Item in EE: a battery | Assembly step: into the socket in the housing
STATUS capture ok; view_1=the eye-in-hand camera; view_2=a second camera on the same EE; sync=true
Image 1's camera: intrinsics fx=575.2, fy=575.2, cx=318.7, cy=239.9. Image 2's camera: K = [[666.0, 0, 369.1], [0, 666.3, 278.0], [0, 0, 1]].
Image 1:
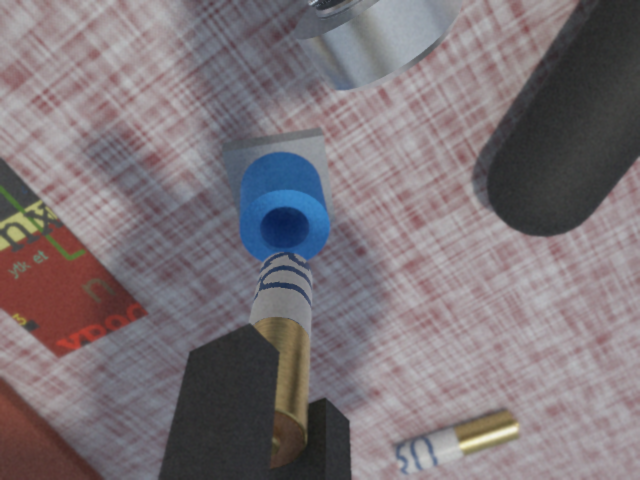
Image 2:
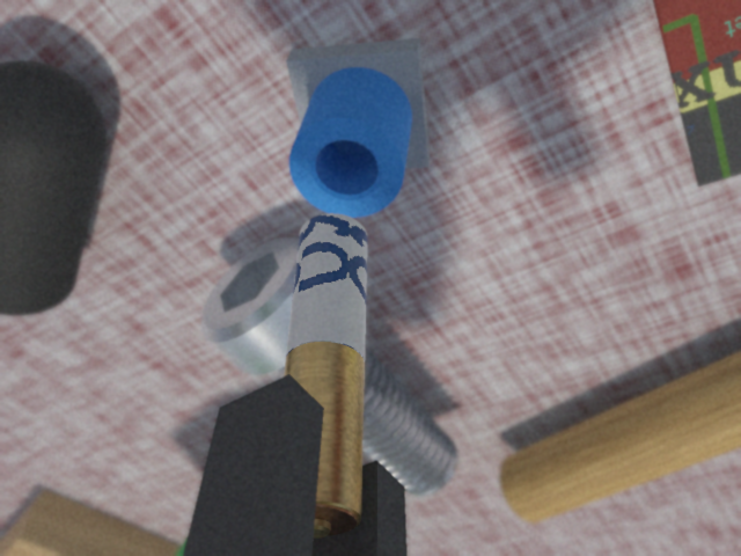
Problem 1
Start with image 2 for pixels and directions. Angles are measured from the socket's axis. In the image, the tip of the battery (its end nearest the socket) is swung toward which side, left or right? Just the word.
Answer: left

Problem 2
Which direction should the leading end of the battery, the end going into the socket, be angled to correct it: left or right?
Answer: right

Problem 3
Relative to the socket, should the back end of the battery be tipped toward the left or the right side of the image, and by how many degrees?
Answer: Toward the left side, 8 degrees

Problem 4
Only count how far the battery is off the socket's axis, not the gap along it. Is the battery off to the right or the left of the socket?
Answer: It's off to the right.

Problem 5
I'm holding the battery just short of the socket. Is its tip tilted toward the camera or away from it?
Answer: Toward the camera.

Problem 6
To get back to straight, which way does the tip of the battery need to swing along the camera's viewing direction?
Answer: Away from the camera
